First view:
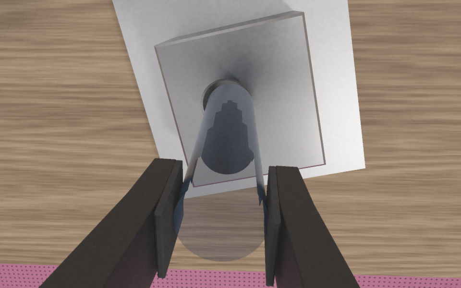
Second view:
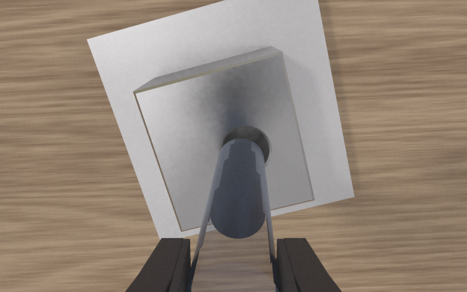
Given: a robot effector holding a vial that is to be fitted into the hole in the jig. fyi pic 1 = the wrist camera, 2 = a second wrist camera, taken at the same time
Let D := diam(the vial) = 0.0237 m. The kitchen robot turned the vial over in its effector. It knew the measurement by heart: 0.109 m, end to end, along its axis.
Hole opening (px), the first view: (226, 104)
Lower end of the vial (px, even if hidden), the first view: (230, 105)
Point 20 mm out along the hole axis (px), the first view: (223, 114)
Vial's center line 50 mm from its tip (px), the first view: (227, 139)
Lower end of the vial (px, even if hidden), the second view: (240, 160)
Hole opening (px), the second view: (245, 151)
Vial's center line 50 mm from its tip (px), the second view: (238, 201)
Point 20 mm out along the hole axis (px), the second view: (246, 164)
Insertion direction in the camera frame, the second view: [0.00, -0.30, 0.95]
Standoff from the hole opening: 8.8 mm
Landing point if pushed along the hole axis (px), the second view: (240, 154)
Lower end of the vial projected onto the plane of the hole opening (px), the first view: (231, 101)
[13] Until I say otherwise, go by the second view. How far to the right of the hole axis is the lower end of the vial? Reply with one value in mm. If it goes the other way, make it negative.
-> -2.7
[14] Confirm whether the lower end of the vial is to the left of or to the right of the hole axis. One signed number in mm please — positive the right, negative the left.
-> -2.7
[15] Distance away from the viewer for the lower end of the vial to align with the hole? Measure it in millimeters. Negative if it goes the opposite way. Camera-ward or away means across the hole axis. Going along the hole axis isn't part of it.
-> -1.5
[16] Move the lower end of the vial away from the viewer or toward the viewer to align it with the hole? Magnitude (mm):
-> Toward, 1.5 mm
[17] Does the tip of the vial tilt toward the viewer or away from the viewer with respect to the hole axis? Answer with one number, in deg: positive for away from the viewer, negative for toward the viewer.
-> +0.9
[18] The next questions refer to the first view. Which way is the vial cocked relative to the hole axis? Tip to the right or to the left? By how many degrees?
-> Left, 2.2 degrees
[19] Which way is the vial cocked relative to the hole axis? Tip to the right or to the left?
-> Left
